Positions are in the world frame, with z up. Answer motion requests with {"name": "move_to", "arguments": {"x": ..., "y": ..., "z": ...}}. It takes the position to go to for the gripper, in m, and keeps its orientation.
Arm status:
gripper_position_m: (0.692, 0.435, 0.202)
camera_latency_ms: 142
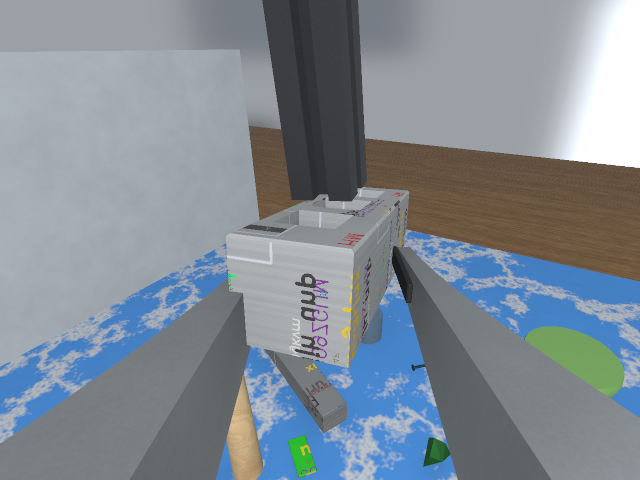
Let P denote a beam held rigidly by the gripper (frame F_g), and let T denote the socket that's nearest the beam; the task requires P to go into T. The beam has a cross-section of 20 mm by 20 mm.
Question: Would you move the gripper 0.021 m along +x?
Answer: {"name": "move_to", "arguments": {"x": 0.713, "y": 0.435, "z": 0.202}}

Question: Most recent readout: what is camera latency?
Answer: 142 ms
